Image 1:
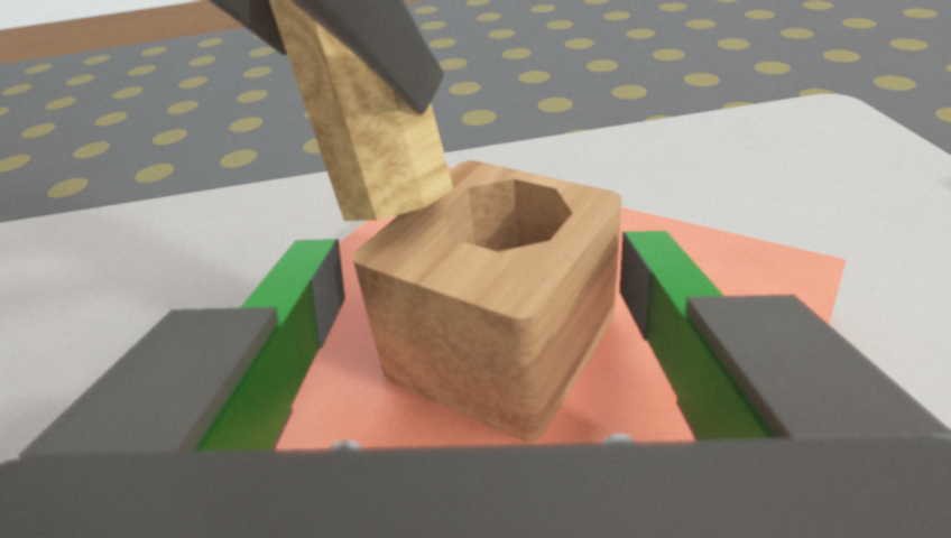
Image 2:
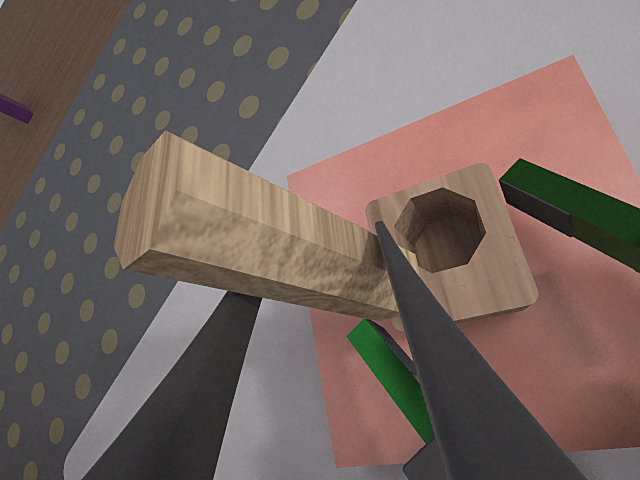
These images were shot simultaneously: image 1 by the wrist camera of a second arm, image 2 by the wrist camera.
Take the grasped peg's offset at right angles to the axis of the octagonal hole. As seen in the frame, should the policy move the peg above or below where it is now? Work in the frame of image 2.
Above

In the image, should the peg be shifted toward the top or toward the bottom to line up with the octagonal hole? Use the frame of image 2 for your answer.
Toward the top

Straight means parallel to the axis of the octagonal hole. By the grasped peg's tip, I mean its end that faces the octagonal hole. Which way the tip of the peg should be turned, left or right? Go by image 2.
It should be turned to the left.

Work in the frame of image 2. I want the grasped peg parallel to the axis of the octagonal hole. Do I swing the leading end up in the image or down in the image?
up

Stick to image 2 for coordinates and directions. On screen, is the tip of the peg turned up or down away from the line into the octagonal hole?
down

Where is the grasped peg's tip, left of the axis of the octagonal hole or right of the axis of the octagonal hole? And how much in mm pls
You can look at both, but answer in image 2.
left, 21 mm

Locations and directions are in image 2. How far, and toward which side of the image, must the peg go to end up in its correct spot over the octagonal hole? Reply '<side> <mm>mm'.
right 21mm
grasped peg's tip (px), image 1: [397, 200]
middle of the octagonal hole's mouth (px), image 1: [506, 212]
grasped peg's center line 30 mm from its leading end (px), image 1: [364, 90]
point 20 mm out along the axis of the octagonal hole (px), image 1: [501, 148]
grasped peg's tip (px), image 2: [385, 281]
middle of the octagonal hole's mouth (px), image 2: [437, 229]
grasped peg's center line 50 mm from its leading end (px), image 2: [297, 250]
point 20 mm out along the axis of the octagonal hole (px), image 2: [429, 216]
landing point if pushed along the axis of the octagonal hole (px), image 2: [390, 283]
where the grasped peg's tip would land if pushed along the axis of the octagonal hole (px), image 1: [401, 222]

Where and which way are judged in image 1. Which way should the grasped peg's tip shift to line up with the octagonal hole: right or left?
right
